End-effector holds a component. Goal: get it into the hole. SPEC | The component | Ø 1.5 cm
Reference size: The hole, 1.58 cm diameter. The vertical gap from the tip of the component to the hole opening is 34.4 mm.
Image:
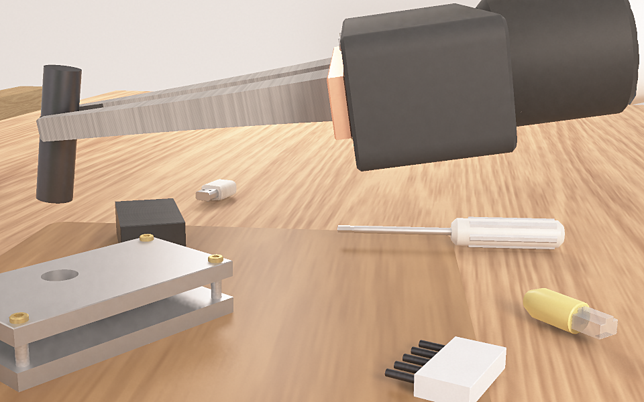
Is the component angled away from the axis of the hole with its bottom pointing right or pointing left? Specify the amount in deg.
7° left
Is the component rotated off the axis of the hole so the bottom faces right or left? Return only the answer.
left
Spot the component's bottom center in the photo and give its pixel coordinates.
(54, 198)
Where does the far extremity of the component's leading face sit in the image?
(54, 193)
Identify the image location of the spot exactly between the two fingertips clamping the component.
(49, 124)
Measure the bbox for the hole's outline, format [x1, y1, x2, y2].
[40, 269, 78, 281]
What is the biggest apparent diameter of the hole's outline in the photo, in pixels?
38
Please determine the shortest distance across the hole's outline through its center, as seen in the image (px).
11
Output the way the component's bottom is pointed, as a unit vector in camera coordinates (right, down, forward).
[-0.15, 0.95, 0.26]
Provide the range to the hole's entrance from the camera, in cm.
37.9 cm
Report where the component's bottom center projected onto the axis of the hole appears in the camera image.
(54, 198)
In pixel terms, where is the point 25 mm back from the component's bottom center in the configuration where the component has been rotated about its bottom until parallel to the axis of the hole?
(50, 140)
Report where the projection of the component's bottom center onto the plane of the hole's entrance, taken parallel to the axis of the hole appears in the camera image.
(59, 275)
